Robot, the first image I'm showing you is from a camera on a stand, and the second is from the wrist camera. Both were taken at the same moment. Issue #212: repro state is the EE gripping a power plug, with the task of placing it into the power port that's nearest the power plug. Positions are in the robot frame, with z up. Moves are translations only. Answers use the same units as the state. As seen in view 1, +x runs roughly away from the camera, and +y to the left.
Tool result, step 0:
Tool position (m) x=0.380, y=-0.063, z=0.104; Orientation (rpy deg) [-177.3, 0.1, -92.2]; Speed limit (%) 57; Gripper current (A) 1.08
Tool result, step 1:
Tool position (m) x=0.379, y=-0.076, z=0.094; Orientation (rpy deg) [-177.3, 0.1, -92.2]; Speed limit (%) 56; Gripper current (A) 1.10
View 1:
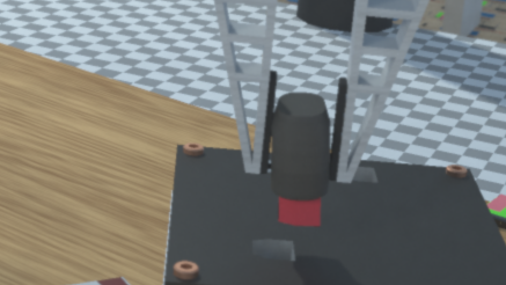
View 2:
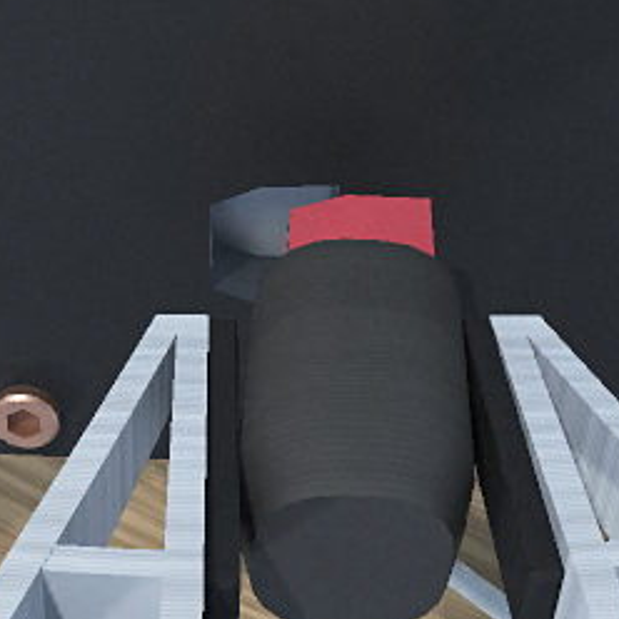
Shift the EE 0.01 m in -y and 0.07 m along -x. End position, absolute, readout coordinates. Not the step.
x=0.309, y=-0.086, z=0.094
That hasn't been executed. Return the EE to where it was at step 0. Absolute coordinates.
x=0.380, y=-0.063, z=0.104
